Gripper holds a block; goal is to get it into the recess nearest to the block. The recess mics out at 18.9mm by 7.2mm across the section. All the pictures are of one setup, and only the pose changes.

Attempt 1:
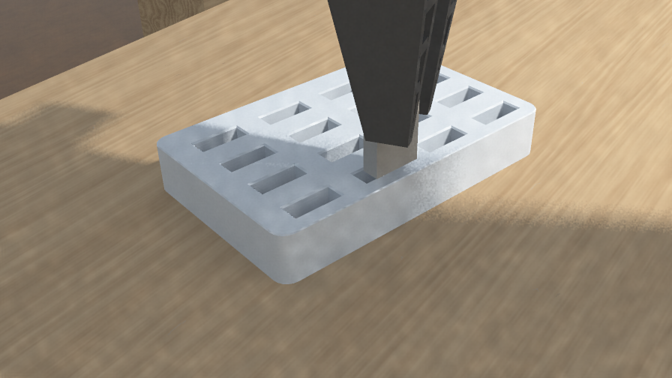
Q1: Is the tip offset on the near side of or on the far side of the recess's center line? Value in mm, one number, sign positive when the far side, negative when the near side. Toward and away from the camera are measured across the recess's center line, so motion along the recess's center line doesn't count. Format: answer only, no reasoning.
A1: -4
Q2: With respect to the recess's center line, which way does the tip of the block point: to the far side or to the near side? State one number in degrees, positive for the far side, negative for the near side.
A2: 2.1
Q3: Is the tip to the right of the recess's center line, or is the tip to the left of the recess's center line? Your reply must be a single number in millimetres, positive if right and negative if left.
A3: 3
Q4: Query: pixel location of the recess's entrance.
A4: (380, 167)
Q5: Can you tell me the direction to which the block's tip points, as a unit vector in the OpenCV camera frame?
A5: [0.02, 0.81, 0.58]

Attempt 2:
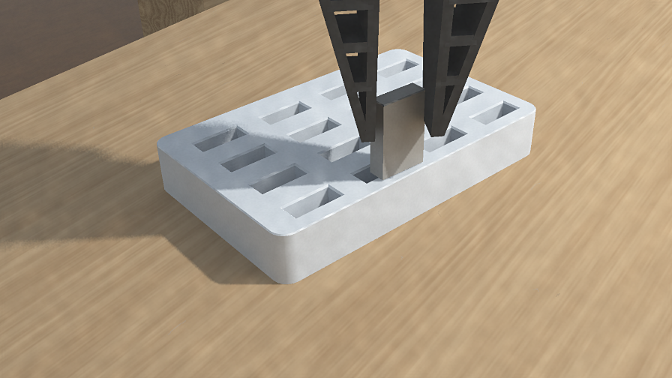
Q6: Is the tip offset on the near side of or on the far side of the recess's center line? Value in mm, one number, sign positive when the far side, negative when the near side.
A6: 0
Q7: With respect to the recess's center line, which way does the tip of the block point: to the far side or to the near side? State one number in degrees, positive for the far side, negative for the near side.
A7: 0.0
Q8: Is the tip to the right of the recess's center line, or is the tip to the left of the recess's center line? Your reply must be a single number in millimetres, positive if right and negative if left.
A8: 6
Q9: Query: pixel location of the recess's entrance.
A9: (380, 167)
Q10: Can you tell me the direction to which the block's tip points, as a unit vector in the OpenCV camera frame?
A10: [0.02, 0.83, 0.56]
